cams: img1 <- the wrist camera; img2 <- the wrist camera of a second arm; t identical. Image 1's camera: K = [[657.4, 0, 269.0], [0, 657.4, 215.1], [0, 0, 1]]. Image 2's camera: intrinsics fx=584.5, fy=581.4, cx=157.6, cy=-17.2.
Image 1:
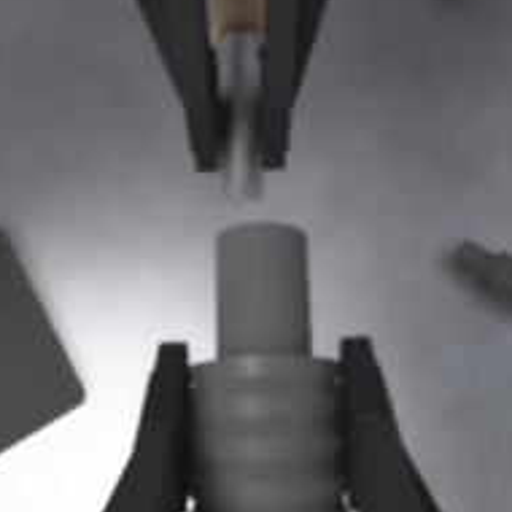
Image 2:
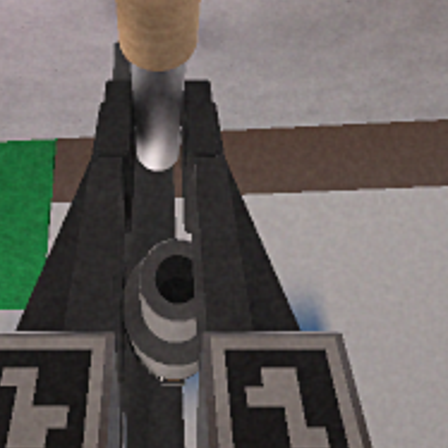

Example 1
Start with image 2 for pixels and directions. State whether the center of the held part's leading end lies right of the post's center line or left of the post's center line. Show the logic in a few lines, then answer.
Leading end at (177, 278), post at (158, 153)
Gap along the axis ≈ 16.3 mm
Pushed straight on, it lands at (179, 257)
Its miss has a component of 25.4 px right
Scale that way ≈ 4.7 px/mm
Offset = 25.4 / 4.7 = 5.4 mm
So: right
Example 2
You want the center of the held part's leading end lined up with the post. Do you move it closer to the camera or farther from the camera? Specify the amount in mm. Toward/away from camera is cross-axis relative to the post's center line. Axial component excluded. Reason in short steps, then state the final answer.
Image 2: leading end at (177, 278), post at (158, 153)
Image 1: leading end at (261, 237), post at (241, 201)
Let g be the gap along the axis, d the offset away from image 2's camera, and s the offset to the right in image 2
s ≈ 5.4 mm
In image 2 it looks 26.9 mm out along the axis: 0.41 g - 0.91 d + 0.04 s = 26.9
In image 1 it looks 6.9 mm out along the axis: 0.93 g + 0.37 d - 0.03 s = 6.9
Solving: g = 16.3 mm, d = -22.0 mm
So: 22.0 mm farther
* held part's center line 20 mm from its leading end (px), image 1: (264, 343)
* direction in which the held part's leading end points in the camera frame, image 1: [-0.03, -0.94, 0.35]
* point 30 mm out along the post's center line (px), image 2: (158, 201)
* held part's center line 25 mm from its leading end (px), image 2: (175, 304)
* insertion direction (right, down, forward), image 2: [0.00, -0.65, -0.76]
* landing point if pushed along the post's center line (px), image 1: (259, 159)
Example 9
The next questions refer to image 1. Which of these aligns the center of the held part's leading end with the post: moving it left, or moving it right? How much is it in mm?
4.0 mm left
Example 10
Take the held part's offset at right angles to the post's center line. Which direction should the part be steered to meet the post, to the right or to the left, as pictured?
It should be steered to the left.
